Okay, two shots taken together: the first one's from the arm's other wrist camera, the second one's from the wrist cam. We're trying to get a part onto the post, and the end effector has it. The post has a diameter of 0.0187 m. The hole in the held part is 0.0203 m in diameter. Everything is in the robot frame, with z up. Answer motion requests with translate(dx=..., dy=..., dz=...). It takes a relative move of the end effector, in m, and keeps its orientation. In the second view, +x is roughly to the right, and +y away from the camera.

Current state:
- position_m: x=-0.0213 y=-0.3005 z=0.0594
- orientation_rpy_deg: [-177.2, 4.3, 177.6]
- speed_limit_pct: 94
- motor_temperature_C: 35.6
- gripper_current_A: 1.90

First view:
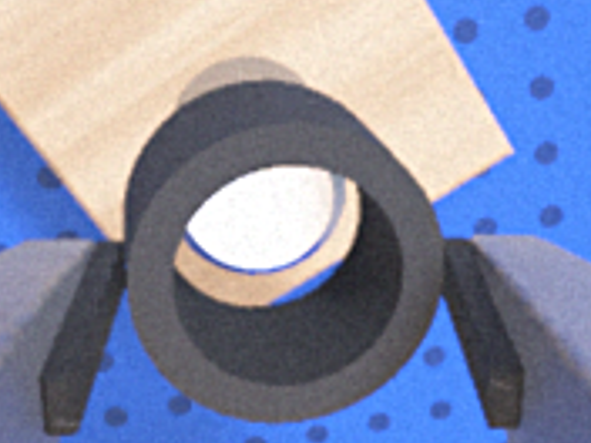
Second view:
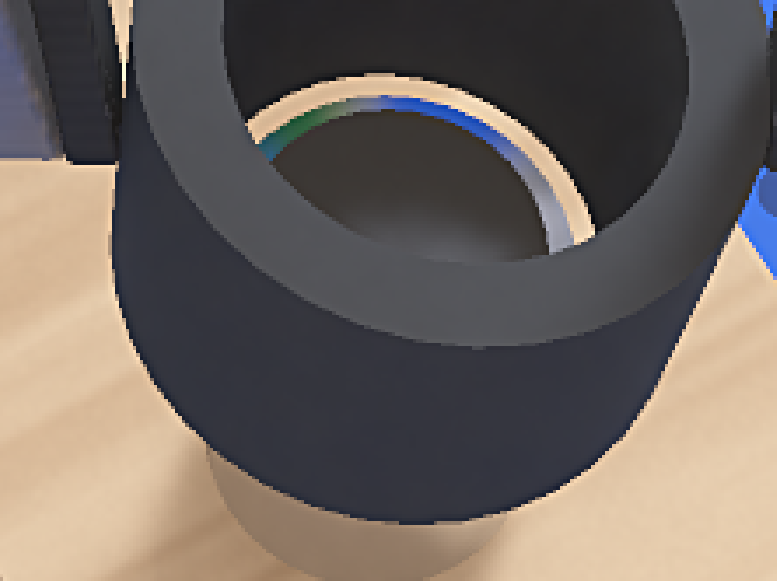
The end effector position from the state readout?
x=-0.0213 y=-0.3005 z=0.0594
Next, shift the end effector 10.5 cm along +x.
translate(dx=0.1050, dy=0.0000, dz=0.0000)
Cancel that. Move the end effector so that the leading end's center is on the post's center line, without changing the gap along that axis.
translate(dx=-0.0001, dy=0.0011, dz=0.0000)
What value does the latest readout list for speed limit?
94%
